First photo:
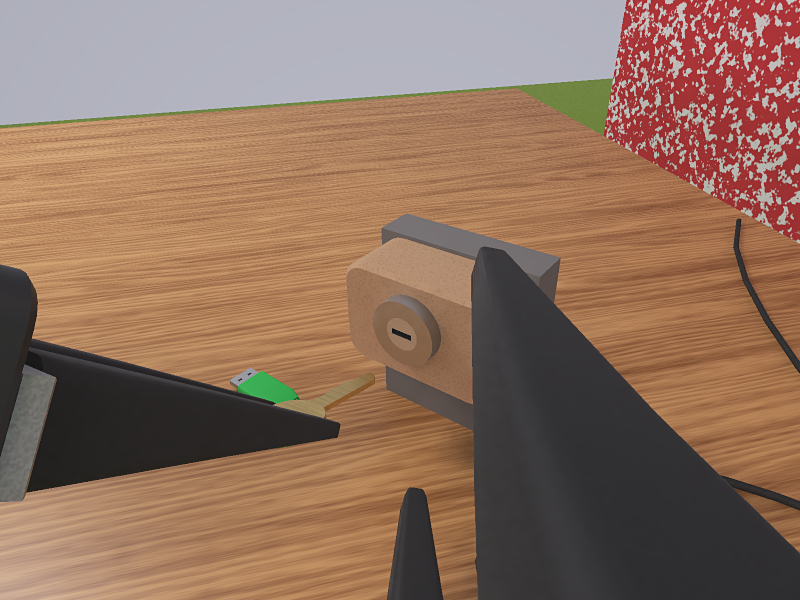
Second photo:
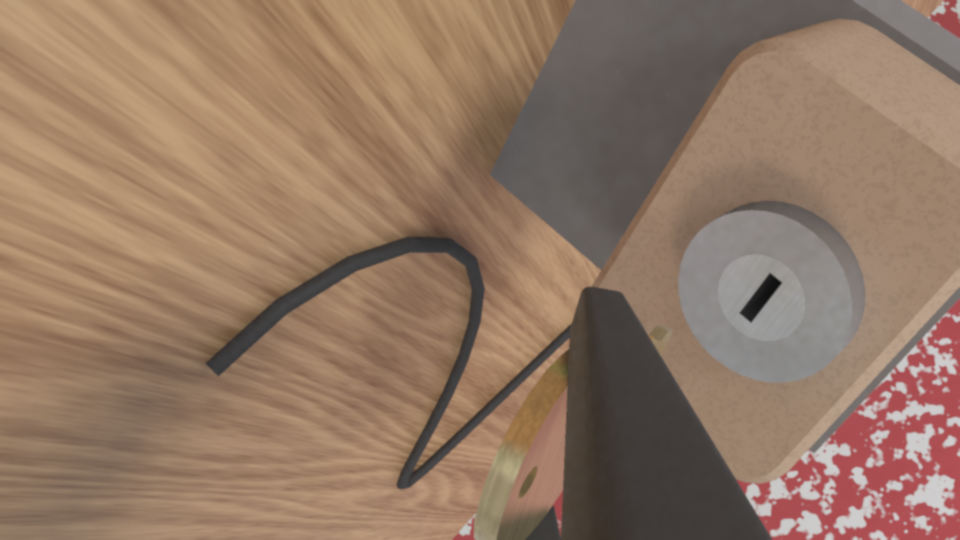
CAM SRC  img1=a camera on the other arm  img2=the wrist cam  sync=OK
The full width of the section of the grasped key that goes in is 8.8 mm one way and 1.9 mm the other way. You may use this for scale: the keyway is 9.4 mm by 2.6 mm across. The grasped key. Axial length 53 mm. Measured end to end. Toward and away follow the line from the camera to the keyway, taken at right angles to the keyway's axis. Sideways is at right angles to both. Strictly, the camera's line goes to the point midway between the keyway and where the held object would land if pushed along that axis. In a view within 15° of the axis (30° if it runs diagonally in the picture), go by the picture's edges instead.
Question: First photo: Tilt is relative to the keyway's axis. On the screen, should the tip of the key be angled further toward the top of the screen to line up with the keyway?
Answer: Yes

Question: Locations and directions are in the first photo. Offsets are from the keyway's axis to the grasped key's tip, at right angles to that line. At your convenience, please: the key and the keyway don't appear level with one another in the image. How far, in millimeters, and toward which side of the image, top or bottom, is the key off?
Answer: Toward the bottom, 5.2 mm

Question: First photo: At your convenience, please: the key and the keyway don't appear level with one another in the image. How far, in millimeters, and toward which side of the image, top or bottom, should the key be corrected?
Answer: Toward the top, 5.2 mm

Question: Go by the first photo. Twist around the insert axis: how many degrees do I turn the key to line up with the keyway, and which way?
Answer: 13.4°, clockwise

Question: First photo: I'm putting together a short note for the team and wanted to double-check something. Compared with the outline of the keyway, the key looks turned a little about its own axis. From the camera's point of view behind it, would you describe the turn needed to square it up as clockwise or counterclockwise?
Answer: Clockwise
